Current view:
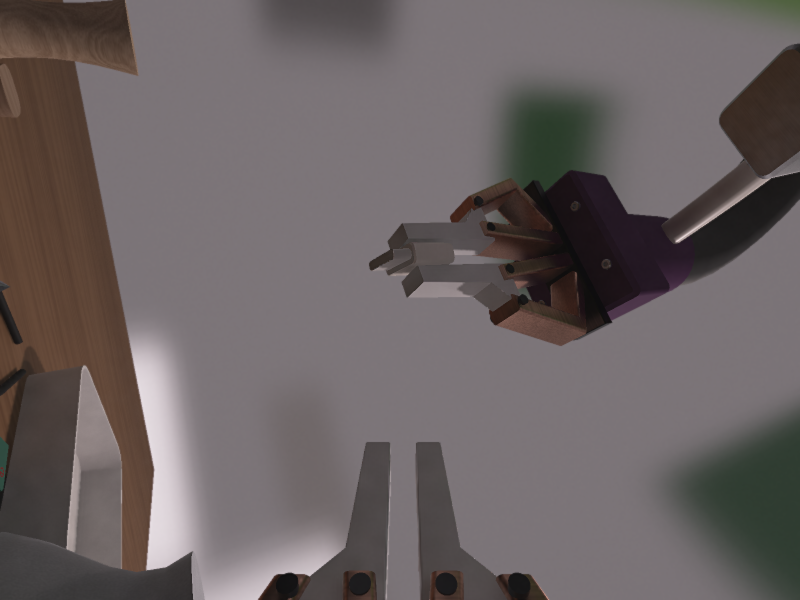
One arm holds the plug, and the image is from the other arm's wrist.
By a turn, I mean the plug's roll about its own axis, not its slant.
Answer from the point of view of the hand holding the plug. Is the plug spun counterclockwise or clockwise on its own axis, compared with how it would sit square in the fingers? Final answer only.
counterclockwise

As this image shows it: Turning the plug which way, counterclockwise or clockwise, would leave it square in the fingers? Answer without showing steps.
counterclockwise

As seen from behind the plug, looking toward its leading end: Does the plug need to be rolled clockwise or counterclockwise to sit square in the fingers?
clockwise
